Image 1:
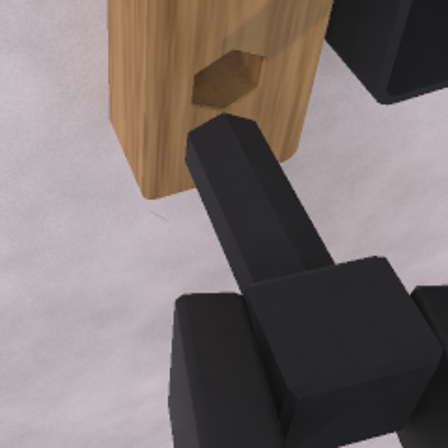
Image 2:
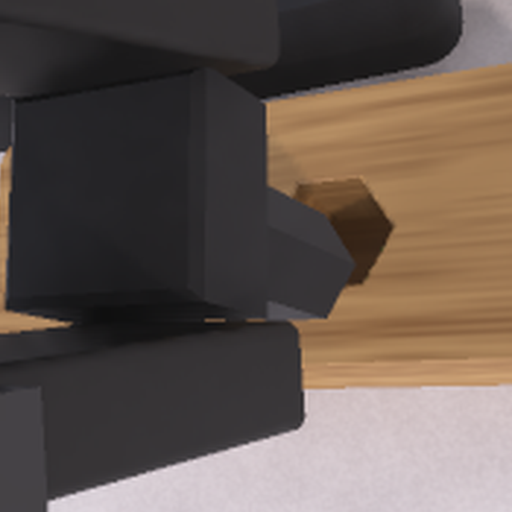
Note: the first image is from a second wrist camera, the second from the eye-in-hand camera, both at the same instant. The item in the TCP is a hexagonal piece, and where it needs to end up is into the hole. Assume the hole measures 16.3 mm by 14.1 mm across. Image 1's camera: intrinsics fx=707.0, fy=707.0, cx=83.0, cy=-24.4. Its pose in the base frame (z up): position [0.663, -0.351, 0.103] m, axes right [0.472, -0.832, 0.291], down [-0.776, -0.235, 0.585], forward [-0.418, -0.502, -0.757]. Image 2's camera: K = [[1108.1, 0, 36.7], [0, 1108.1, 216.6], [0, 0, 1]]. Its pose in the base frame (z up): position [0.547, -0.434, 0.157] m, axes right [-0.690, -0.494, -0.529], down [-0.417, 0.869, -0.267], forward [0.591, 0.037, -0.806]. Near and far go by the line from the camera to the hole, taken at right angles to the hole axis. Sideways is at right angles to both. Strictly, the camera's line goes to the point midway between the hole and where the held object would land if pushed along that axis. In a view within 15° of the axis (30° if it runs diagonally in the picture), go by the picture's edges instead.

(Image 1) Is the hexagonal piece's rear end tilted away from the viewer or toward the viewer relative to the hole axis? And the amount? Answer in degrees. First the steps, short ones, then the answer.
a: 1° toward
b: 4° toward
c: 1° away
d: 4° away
Tip at [218, 138]
30 mm back along its center line: [296, 298]
If it were straight, that would be at [310, 298]
The difference has a component of 6.3 px toward the viewer
At about 2.84 px/mm, that's 6.3 / 2.84 = 2.2 mm
Its rear end leans asin(2.2 / 30) = 4° that way, so its tip points away from the viewer
Answer: b
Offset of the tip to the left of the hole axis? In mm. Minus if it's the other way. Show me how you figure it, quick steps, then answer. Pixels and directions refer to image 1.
Tip at [218, 138], hole at [228, 81]
Gap along the axis ≈ 11.7 mm
Pushed straight in, it lands at [191, 91]
Its miss has a component of 36.8 px to the left
Scale that way ≈ 5.33 px/mm
Offset = 36.8 / 5.33 = 6.9 mm
Answer: +6.9
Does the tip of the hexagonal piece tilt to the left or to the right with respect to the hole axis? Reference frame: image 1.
right
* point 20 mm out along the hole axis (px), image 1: [281, 164]
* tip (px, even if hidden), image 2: [298, 268]
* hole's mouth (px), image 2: [329, 232]
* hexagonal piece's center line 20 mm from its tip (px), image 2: [225, 240]
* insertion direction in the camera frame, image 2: [0.53, 0.27, 0.81]
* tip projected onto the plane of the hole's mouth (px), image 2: [329, 289]
